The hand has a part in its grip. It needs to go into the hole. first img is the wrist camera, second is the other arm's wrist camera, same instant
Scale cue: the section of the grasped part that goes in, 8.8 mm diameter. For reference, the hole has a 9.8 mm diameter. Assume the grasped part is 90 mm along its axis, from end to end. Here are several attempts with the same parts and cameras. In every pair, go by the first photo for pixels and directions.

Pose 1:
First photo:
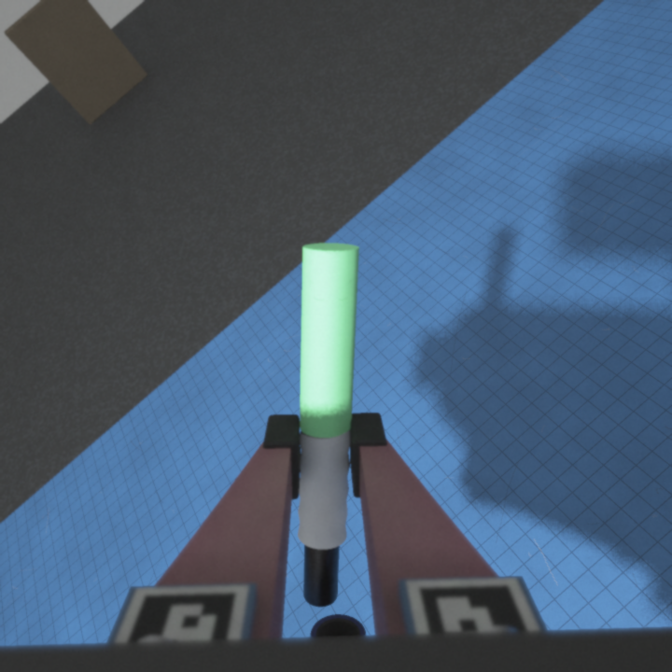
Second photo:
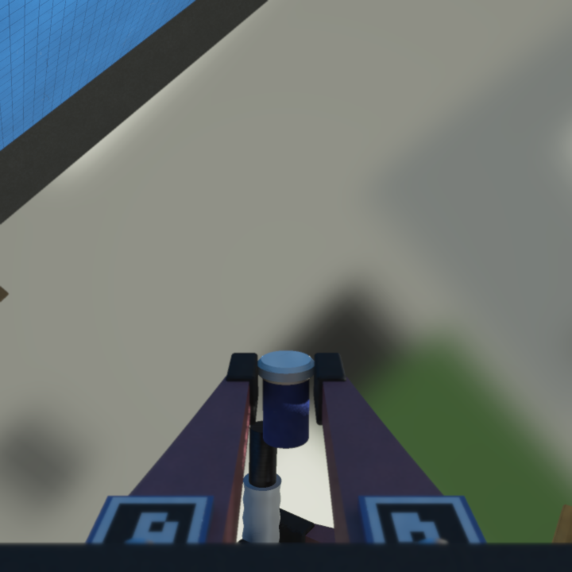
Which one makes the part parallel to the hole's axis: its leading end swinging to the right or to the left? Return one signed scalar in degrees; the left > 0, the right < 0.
-3
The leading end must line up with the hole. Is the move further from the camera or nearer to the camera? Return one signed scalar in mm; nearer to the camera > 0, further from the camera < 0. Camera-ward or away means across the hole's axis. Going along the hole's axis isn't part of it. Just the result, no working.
11.4
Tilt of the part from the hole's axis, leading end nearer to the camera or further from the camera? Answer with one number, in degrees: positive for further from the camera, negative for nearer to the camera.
0
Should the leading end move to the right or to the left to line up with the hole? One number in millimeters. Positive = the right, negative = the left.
4.2
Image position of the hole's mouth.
(338, 634)
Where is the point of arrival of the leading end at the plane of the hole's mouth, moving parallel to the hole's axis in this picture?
(320, 601)

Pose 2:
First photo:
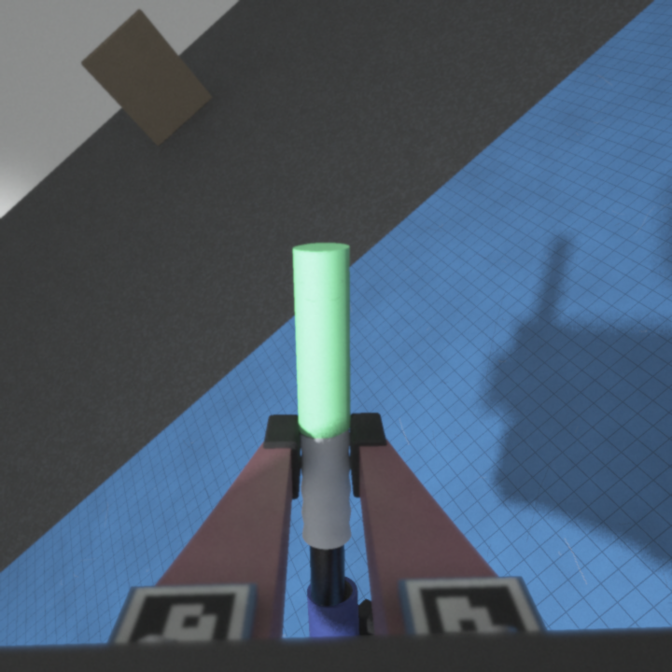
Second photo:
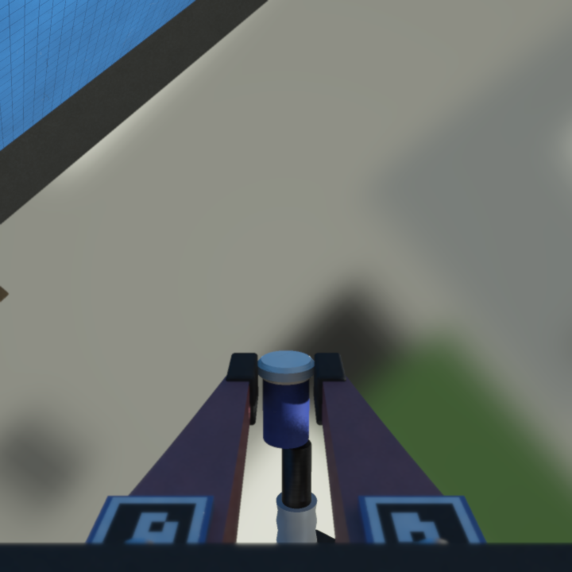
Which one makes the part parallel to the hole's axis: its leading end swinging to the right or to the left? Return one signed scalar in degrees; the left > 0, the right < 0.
-1
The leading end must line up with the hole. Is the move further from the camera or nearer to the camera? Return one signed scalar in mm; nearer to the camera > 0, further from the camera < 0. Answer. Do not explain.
-3.1
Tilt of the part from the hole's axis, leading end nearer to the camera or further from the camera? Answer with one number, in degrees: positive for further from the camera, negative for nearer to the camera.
2
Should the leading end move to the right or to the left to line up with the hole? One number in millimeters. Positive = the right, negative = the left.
1.2
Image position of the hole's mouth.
(332, 590)
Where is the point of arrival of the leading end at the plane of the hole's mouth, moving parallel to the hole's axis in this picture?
(328, 598)

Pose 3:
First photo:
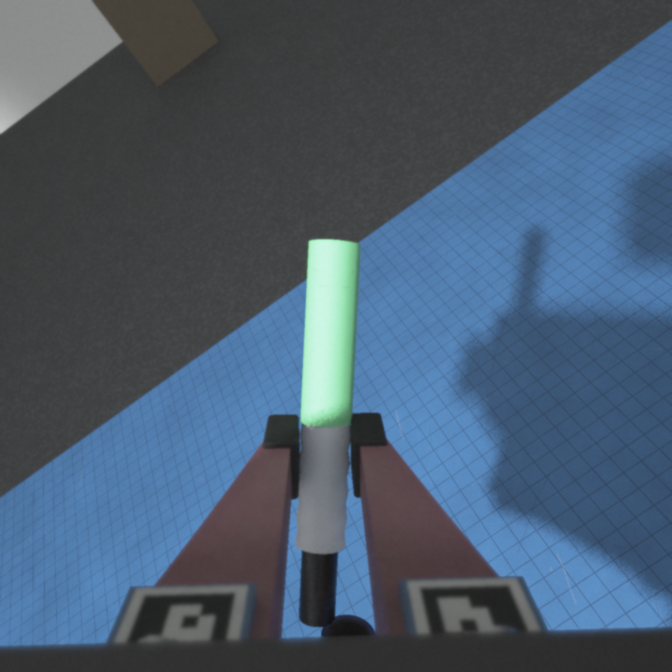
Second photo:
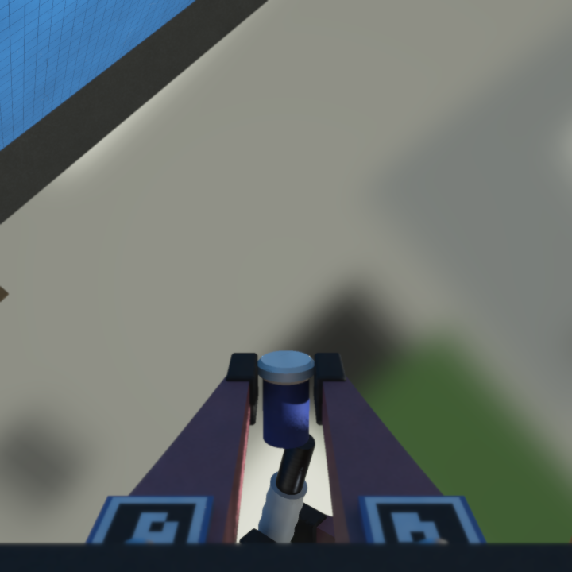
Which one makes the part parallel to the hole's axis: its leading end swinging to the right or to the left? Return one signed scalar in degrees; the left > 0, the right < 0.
2
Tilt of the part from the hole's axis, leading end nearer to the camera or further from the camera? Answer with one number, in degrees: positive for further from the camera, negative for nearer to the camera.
-17
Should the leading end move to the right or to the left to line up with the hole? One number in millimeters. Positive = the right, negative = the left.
8.0
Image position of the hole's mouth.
(348, 635)
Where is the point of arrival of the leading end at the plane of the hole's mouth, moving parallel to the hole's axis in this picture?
(315, 632)
